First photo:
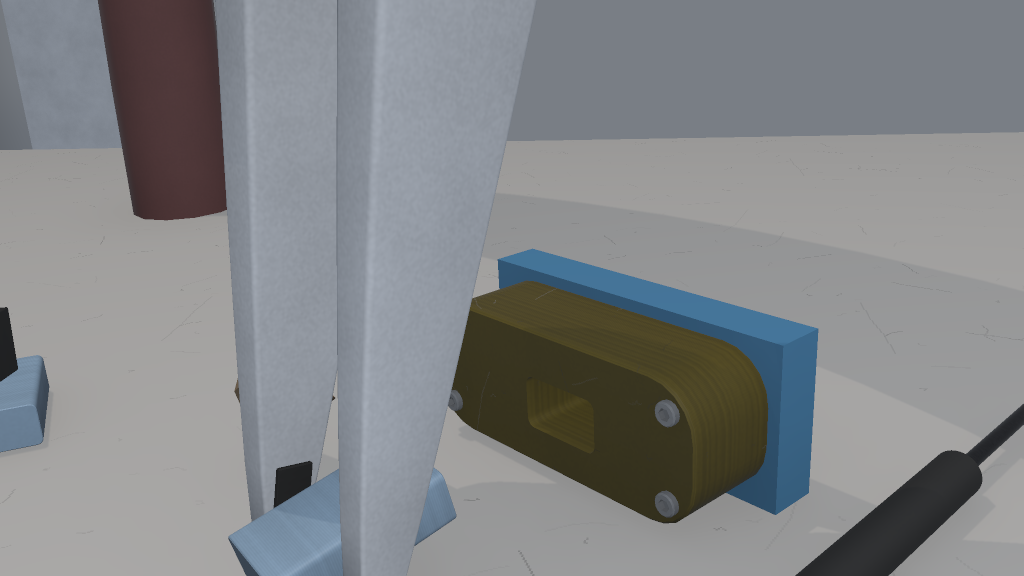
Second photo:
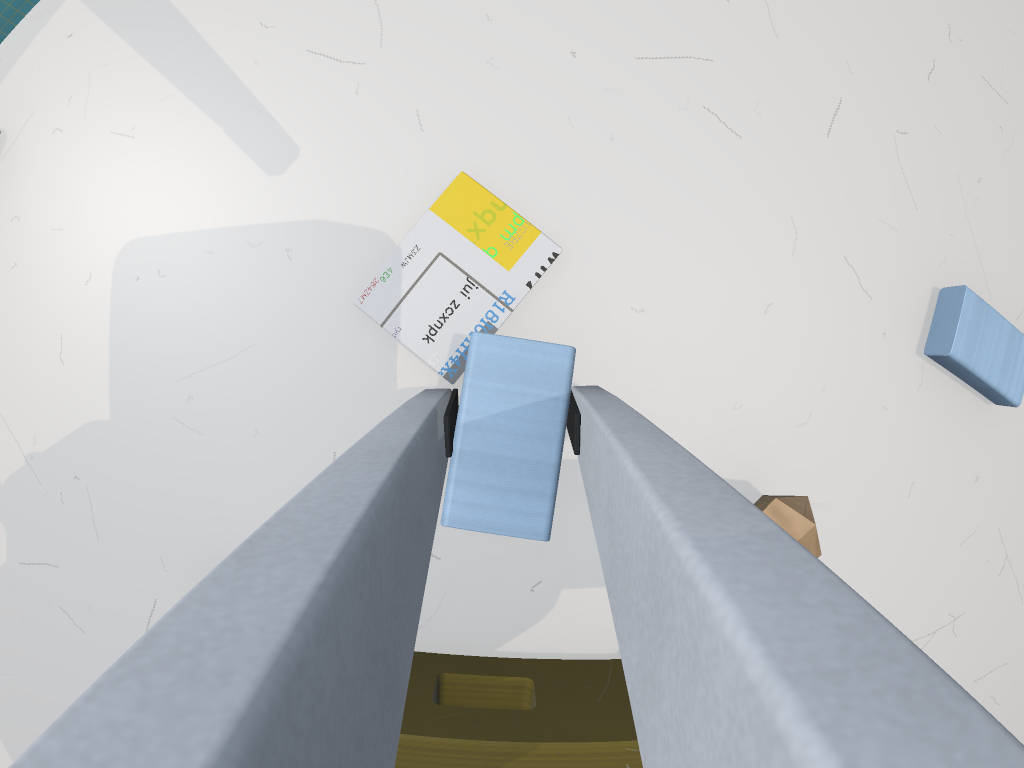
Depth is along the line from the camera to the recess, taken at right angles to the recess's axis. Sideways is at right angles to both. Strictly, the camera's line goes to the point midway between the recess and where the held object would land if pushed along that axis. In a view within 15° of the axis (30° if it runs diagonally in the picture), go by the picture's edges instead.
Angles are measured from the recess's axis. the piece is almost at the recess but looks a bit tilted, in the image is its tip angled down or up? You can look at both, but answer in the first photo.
its tip is angled up.
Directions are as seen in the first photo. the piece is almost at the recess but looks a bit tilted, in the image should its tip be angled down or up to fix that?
its tip should be angled down.
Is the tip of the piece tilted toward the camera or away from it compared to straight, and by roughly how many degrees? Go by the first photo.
Toward the camera, 12.1°
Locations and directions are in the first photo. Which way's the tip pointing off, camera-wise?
Toward the camera.
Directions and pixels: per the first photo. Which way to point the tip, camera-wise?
Away from the camera.
